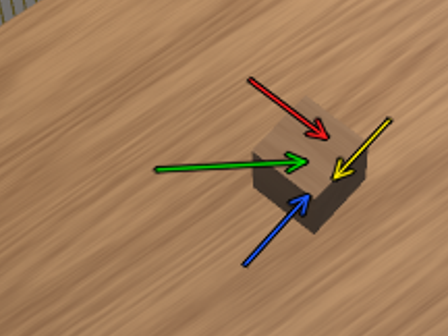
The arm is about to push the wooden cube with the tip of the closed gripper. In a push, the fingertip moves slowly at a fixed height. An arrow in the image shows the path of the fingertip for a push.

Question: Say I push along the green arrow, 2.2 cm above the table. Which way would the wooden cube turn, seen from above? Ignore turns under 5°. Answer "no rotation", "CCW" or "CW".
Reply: no rotation
